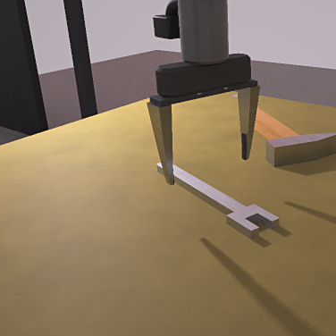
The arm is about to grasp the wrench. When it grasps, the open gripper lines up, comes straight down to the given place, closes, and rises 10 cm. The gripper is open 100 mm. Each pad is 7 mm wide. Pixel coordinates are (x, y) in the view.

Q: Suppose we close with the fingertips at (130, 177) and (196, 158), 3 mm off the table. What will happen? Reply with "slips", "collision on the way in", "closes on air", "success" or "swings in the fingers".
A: swings in the fingers
